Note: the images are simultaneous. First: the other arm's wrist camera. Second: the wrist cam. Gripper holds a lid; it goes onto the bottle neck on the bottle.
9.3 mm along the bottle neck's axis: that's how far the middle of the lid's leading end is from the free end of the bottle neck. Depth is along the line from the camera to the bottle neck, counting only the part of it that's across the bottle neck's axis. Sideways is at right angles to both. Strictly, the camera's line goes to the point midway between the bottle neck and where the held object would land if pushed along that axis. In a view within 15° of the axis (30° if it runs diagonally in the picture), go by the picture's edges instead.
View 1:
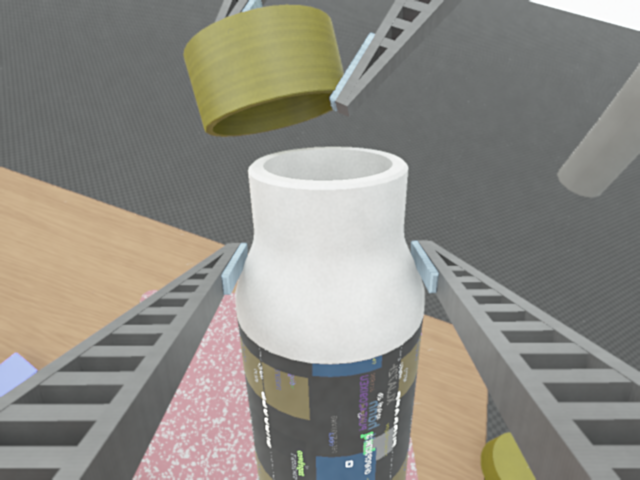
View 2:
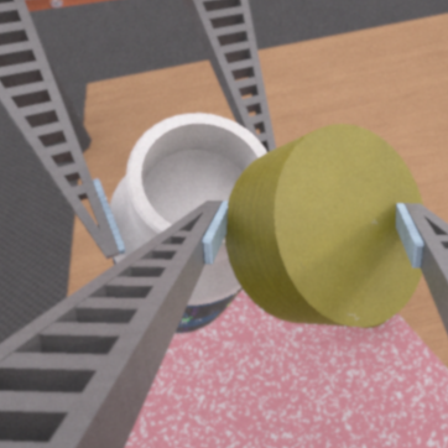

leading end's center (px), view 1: (278,116)
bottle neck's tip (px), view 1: (327,162)
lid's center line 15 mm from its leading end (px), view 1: (266,71)
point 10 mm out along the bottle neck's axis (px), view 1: (327,126)
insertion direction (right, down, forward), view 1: [0.02, 0.91, 0.42]
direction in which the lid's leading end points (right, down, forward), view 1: [0.25, 0.96, 0.13]
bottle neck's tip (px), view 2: (204,176)
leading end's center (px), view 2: (302,233)
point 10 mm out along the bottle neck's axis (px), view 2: (208,161)
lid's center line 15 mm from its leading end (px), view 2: (336,227)
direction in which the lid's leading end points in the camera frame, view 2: [-0.58, 0.14, 0.80]
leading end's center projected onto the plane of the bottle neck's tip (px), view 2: (293,243)
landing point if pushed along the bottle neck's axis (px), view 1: (279,143)
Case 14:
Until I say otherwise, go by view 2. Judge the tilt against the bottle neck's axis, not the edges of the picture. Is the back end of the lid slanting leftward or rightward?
It slants rightward.
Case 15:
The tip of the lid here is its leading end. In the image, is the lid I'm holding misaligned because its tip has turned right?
No
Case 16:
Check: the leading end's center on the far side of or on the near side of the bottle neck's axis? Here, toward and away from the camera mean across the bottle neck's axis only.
near side
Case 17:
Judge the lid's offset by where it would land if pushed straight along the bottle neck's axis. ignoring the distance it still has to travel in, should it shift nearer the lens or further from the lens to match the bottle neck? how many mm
further from the lens, 6.0 mm
